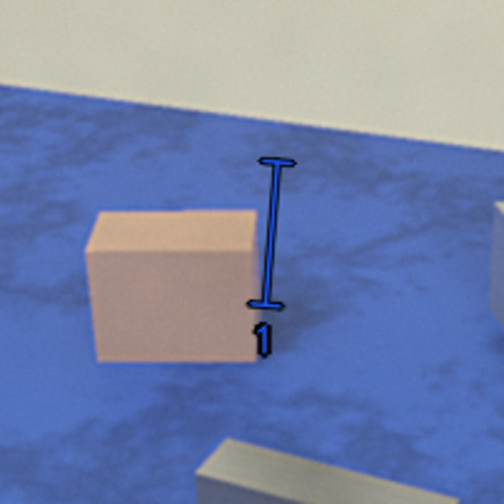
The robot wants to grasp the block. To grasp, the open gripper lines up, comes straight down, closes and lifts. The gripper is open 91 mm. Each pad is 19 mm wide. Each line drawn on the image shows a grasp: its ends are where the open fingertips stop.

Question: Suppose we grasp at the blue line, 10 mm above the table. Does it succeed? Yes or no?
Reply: No
